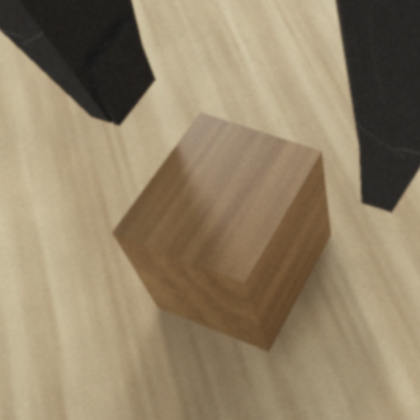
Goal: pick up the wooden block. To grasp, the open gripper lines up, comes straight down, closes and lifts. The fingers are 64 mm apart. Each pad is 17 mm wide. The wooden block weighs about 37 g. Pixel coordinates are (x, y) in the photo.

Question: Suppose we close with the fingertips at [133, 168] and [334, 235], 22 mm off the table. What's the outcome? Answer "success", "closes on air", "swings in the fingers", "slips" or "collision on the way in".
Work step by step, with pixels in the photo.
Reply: Way in: clear.
The fingers overlap it by 19 mm from their tips.
Width at the pads: 36 mm
Once gripped, the pads press on it head-on.
Weight: about 37 g
Center of mass: [234, 233], 9 mm horizontally from the middle of where it's gripped
The pads can hold that.
Answer: success
